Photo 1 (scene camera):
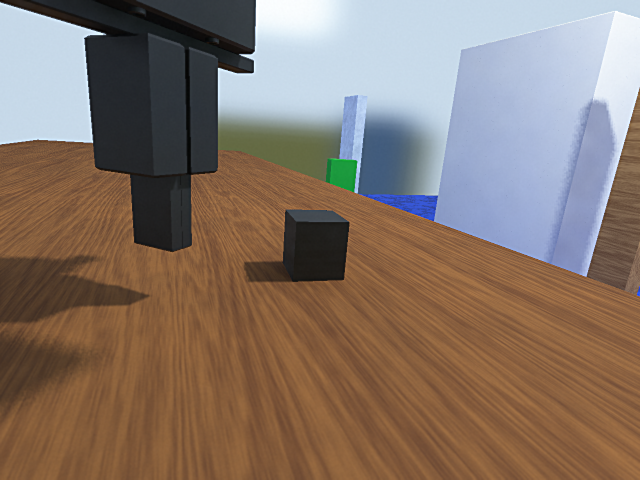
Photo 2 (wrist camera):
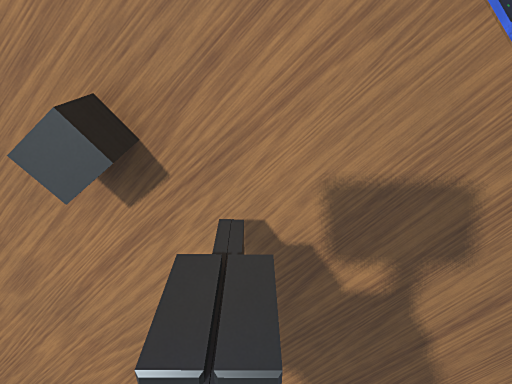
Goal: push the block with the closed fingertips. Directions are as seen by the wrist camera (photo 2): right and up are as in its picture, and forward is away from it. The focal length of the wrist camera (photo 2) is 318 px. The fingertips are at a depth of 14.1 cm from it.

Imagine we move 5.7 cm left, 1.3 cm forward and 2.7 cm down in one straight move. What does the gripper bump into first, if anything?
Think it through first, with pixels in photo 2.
Path of the gripper's tip: (232, 237) to (116, 289)
Height above the table: 2.1 cm to 2.1 cm
Nothing is in the way.
Answer: Nothing

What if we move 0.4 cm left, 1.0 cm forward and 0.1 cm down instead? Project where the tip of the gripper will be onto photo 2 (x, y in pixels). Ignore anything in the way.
(226, 236)
